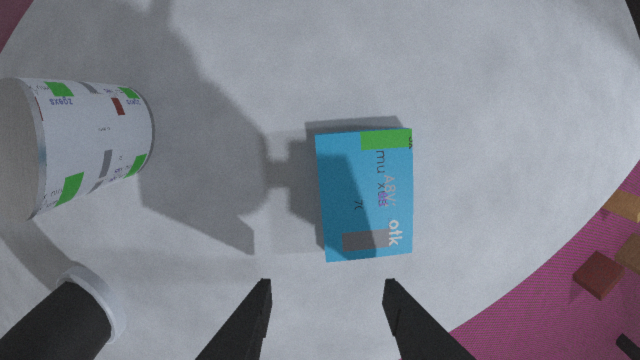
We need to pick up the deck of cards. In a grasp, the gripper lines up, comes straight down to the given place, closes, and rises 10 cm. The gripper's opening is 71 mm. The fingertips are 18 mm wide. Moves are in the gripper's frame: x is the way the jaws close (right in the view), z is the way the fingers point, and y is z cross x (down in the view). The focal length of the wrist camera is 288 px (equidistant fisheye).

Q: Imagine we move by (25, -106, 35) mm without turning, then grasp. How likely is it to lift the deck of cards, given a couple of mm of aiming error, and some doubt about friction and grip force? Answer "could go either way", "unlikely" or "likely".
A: could go either way
